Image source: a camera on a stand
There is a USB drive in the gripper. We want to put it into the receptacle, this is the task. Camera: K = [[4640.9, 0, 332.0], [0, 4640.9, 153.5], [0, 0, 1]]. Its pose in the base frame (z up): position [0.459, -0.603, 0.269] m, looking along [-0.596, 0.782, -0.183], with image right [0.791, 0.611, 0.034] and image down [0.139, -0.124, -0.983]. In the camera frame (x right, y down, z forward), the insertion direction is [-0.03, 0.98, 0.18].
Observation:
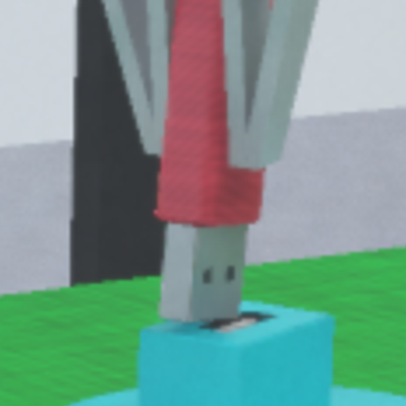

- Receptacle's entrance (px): (237, 321)
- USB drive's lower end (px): (199, 318)
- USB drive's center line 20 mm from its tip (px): (214, 155)
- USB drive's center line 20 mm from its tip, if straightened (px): (203, 156)
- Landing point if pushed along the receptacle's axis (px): (198, 325)
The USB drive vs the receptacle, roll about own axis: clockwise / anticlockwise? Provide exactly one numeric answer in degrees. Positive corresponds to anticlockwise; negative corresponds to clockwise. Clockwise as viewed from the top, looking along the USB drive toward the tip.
0
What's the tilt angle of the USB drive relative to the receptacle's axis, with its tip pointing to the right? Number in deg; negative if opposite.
-4
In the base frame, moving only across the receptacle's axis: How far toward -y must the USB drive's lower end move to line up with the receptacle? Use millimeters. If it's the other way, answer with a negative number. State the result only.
-5.0
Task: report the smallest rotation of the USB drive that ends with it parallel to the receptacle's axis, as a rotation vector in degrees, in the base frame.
[6, 0, 0]
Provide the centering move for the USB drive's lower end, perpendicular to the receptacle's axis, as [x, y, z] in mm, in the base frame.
[2.0, 5.0, 0.0]
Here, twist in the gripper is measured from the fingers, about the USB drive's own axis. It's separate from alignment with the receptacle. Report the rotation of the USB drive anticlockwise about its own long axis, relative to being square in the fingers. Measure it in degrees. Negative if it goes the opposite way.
0
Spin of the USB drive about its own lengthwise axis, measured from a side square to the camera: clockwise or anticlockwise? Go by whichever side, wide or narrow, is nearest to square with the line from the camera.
Clockwise
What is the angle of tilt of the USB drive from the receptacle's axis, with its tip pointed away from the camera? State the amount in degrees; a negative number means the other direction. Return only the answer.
-5
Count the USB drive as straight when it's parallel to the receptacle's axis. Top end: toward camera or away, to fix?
toward
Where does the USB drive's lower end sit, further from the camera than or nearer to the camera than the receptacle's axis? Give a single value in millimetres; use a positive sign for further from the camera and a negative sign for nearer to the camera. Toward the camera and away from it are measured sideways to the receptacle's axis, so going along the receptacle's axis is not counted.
-2.6
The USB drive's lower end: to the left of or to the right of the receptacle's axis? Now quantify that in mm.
4.7 mm left
